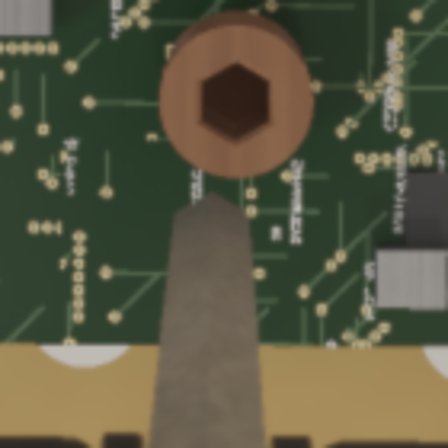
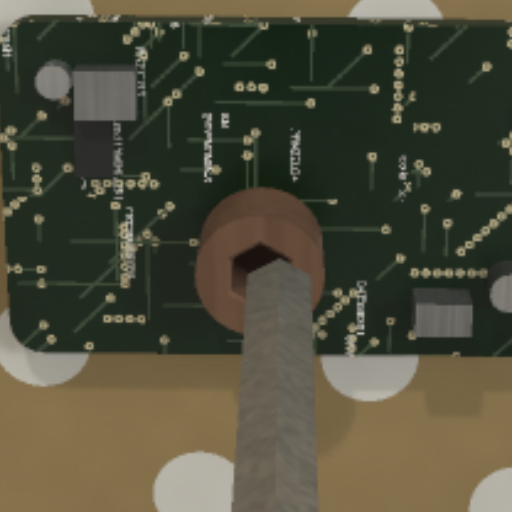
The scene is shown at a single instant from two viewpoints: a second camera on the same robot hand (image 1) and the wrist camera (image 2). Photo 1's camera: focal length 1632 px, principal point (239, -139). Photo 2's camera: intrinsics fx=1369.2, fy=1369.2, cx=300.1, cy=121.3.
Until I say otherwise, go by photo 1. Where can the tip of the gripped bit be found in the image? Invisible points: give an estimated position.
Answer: (211, 232)
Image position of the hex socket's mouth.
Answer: (236, 101)
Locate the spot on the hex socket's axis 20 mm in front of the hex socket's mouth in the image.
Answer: (238, 149)
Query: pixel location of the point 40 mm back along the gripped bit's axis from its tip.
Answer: (208, 395)
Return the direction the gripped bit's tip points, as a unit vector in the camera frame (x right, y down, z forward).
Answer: [-0.01, -0.02, 1.00]
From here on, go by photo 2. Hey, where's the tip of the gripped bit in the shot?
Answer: (278, 289)
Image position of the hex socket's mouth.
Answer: (259, 276)
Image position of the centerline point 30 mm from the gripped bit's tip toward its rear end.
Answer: (275, 457)
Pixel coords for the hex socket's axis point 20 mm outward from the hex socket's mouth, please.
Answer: (255, 355)
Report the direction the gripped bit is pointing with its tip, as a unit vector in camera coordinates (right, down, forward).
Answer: [-0.01, -0.32, 0.95]
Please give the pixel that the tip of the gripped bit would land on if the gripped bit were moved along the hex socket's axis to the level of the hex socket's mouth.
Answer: (280, 217)
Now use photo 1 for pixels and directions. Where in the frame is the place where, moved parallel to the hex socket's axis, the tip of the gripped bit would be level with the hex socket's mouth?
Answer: (212, 175)
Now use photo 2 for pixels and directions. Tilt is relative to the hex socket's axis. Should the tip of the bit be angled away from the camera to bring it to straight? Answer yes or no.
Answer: yes
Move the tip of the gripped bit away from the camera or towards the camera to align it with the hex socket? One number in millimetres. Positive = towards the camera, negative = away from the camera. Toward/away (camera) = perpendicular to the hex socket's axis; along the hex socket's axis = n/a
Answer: -7.3
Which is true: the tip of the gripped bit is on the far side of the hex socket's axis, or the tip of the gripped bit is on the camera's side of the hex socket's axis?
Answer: camera's side
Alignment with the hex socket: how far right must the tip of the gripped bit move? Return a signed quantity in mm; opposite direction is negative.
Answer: -2.1
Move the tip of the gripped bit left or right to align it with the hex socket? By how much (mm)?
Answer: left, 2.1 mm
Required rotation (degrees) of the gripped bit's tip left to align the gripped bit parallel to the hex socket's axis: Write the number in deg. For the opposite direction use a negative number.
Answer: 0
